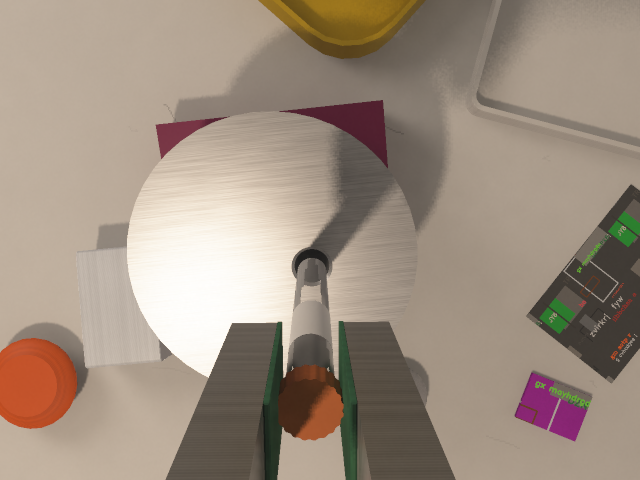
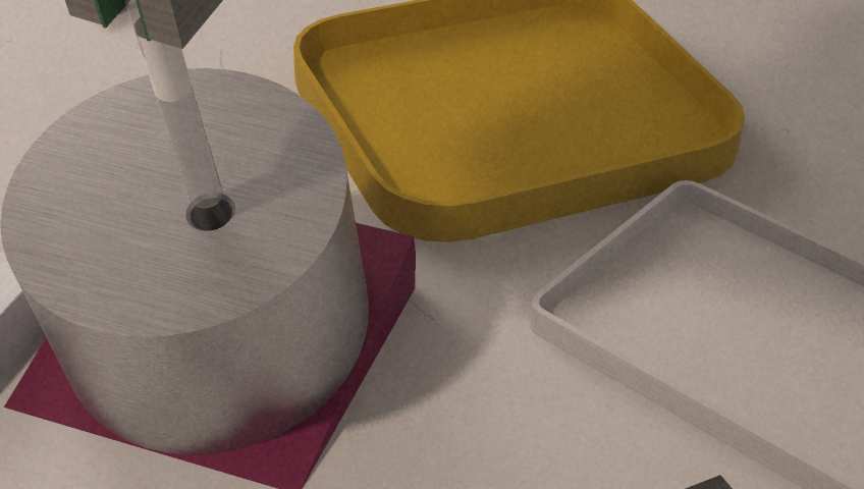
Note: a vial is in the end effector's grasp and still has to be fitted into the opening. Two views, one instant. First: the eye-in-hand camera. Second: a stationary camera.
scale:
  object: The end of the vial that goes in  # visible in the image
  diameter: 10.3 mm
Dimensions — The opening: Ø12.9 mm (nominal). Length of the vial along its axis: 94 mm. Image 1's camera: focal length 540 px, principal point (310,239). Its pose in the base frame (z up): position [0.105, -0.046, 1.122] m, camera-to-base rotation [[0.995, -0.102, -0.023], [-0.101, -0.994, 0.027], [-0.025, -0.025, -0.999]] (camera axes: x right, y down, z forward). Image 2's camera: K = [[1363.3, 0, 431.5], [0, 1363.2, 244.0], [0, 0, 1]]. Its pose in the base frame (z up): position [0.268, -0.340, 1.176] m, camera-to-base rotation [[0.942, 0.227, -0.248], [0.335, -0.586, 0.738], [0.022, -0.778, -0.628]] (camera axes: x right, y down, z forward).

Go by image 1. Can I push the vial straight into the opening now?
Yes. It's lined up and straight, so push it straight in.
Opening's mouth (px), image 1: (311,266)
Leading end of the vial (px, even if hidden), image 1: (311,271)
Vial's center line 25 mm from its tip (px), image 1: (311,293)
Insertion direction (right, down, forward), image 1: [0.00, -0.22, 0.98]
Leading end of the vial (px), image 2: (206,196)
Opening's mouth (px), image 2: (210,211)
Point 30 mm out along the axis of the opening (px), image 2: (190,146)
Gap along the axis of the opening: 7 mm
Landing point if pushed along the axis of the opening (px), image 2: (211,211)
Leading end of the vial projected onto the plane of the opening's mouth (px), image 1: (311,265)
